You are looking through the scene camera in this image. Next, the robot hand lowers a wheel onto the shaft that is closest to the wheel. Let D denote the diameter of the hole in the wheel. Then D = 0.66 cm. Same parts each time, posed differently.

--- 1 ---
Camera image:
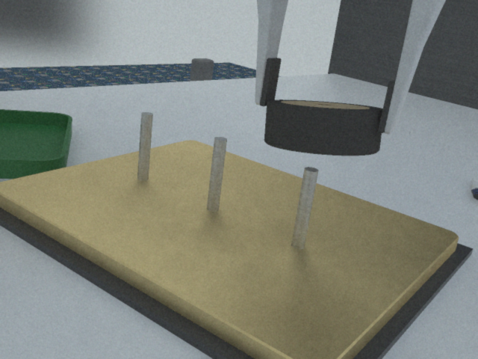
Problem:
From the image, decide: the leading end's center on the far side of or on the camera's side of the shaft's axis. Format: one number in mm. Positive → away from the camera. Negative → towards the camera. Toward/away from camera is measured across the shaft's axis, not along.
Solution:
-2.4
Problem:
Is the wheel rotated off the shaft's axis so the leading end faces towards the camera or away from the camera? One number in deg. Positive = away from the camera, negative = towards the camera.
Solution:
-8
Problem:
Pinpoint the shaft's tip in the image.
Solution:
[311, 169]

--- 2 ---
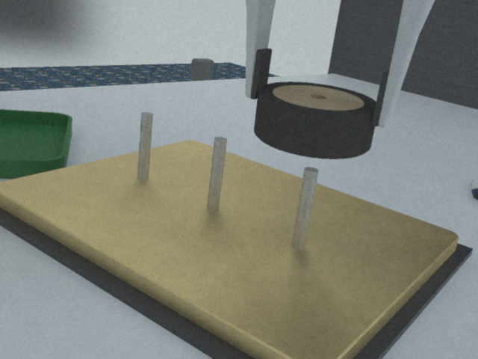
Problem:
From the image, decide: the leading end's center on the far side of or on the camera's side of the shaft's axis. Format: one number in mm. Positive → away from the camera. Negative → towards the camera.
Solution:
-7.2
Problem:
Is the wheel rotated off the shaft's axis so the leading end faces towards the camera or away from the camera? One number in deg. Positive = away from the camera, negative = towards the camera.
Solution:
3
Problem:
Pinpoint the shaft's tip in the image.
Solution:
[311, 169]

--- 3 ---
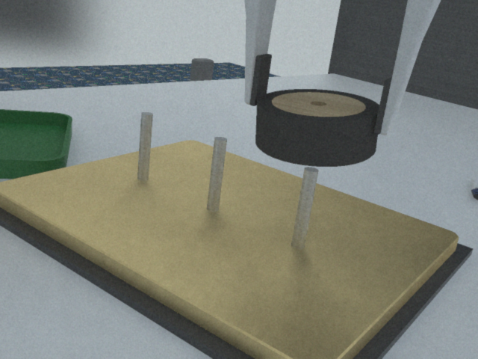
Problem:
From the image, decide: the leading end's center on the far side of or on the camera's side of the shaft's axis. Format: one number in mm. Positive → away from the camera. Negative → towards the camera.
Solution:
-12.3
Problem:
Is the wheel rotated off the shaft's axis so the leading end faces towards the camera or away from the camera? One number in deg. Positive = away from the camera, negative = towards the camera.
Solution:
4
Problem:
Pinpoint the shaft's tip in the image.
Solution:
[311, 169]

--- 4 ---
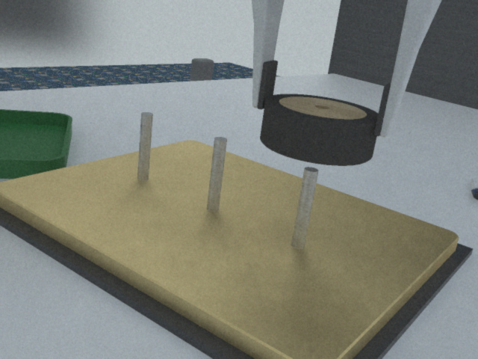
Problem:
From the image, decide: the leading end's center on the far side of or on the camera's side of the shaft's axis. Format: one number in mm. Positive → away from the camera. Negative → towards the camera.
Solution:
0.0
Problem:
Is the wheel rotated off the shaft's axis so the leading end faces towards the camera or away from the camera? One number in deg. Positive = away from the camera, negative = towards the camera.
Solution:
0
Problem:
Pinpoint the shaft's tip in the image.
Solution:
[311, 169]

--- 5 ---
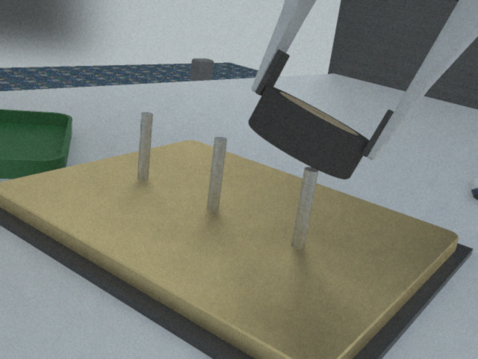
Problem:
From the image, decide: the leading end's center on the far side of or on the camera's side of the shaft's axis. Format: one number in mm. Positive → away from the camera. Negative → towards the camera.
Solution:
-7.2
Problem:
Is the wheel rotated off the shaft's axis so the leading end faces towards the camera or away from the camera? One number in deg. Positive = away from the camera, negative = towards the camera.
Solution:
-8
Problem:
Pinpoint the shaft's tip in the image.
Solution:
[311, 169]

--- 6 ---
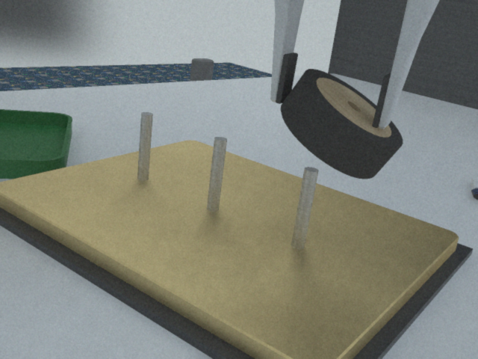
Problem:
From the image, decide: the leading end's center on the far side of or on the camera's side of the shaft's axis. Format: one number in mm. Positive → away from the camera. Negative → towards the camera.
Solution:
-5.7
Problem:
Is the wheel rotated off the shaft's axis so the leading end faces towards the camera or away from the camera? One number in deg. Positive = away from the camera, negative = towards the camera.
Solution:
8
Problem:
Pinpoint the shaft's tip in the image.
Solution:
[311, 169]

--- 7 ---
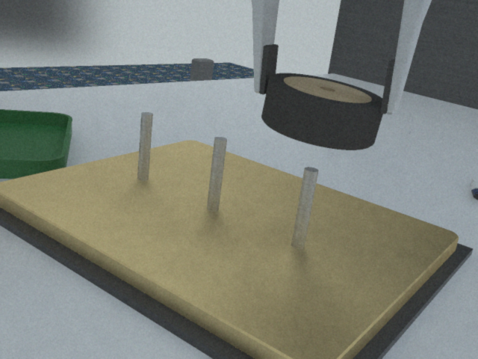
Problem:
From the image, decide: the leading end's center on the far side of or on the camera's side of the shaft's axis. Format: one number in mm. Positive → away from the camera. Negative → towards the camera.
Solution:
-1.7
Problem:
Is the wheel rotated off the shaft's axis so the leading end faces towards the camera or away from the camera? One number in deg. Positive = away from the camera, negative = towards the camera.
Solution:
1
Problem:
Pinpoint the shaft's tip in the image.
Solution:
[311, 169]

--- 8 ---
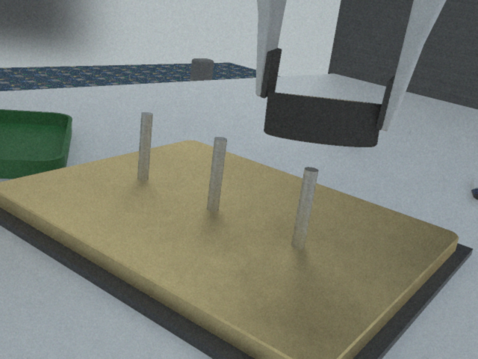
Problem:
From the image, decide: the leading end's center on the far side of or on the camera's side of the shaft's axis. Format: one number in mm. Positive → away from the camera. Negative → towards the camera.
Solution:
1.2
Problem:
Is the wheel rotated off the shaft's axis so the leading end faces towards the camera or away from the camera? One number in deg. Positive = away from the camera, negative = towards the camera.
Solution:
-10
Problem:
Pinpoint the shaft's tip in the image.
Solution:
[311, 169]
